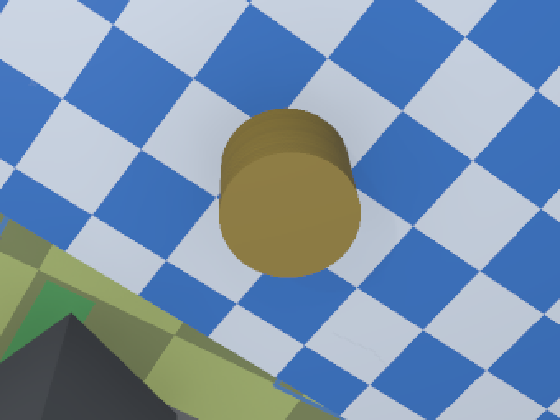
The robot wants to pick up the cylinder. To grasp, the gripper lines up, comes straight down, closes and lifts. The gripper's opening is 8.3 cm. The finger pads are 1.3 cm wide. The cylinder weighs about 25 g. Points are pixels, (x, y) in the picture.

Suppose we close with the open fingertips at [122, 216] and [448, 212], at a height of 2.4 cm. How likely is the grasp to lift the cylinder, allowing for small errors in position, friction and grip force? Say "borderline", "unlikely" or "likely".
likely
